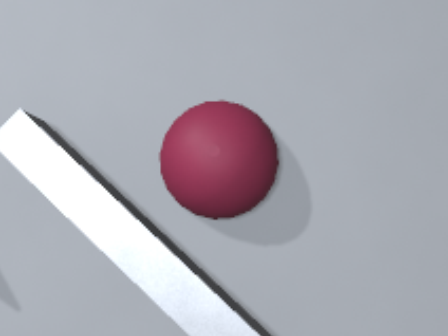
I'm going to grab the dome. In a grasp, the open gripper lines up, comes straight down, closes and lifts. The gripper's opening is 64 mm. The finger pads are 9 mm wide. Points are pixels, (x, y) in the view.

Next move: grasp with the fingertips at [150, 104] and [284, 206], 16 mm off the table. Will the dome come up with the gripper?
No
